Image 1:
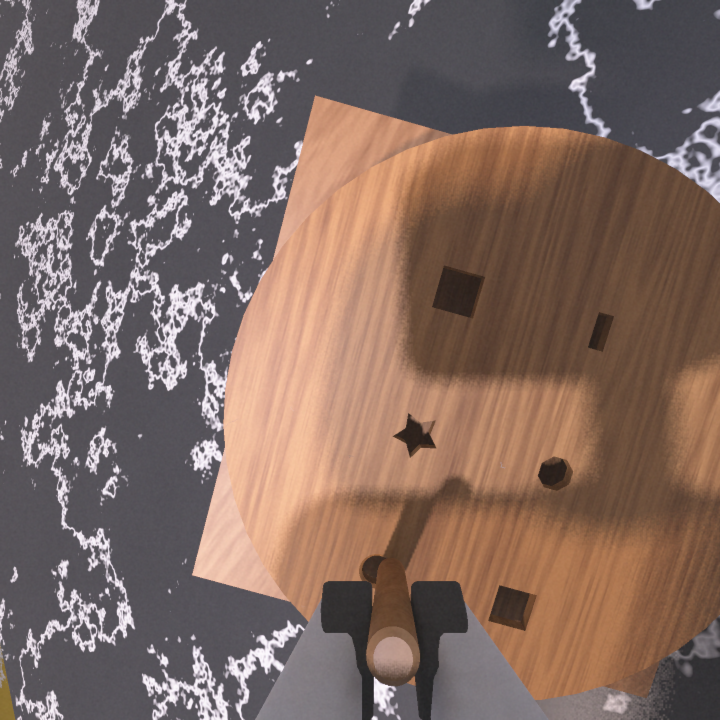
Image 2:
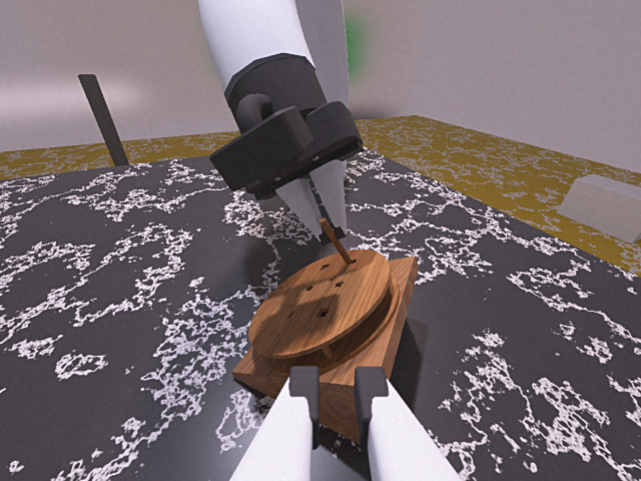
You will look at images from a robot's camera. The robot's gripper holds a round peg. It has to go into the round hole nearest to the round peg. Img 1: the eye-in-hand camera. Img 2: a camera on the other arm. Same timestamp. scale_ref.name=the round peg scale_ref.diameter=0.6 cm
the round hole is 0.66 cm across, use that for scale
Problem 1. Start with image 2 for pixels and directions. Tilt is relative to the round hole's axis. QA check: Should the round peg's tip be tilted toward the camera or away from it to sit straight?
The tip should be tilted 19° toward the camera.

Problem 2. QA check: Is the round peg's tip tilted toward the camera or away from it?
The tip is tilted 19° away from the camera.

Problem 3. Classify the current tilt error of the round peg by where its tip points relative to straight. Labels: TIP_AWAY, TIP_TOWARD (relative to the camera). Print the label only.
TIP_AWAY

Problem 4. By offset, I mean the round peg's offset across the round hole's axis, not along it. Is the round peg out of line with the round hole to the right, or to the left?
left

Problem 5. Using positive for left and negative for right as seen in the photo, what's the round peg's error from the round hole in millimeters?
+3.1 mm

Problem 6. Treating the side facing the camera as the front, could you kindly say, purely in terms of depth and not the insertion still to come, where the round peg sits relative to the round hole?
Behind it

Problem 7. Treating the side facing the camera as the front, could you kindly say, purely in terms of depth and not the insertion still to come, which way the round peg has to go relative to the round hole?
Toward the front
